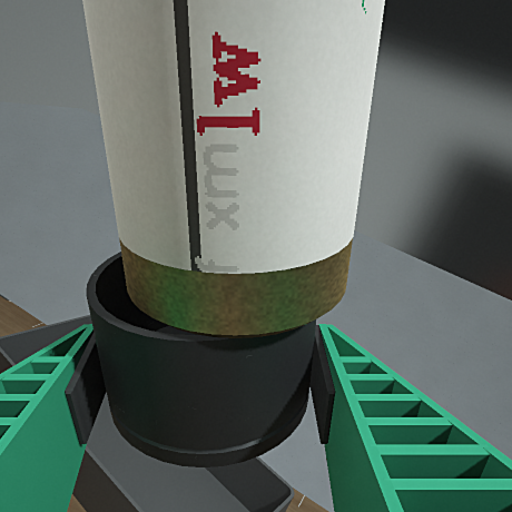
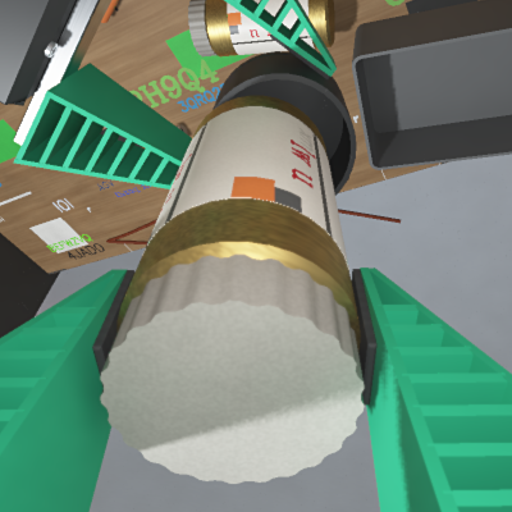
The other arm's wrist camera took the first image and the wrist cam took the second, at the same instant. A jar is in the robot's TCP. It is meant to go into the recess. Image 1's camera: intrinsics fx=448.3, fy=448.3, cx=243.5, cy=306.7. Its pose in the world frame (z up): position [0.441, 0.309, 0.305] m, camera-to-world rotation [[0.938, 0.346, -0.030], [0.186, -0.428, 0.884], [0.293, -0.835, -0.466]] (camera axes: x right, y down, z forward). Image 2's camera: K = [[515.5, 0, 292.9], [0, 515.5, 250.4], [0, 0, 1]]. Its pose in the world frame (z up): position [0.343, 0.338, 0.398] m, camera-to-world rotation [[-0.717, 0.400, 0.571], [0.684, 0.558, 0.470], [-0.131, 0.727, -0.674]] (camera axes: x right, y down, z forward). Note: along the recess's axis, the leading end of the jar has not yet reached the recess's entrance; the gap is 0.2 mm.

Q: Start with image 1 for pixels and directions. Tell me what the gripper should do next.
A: Move the jar 7 mm left and 4 mm farther from the camera. Then guide it straight in.

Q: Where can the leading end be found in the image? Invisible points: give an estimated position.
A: (237, 282)

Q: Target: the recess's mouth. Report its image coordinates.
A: (204, 275)

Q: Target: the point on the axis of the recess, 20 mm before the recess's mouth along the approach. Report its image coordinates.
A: (200, 182)

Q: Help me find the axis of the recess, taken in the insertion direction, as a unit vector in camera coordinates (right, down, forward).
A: [0.00, 0.86, 0.51]

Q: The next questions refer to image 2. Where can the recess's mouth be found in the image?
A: (280, 151)

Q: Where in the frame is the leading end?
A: (258, 162)

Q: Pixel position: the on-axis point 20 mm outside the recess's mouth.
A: (280, 177)

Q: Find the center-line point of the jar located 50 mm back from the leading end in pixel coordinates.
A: (250, 241)

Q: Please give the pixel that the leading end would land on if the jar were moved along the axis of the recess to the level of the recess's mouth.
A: (258, 161)

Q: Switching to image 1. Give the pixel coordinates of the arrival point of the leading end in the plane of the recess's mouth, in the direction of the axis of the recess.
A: (237, 283)

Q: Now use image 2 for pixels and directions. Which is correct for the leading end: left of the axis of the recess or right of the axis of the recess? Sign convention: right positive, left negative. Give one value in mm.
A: -7

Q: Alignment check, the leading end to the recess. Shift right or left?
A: Right
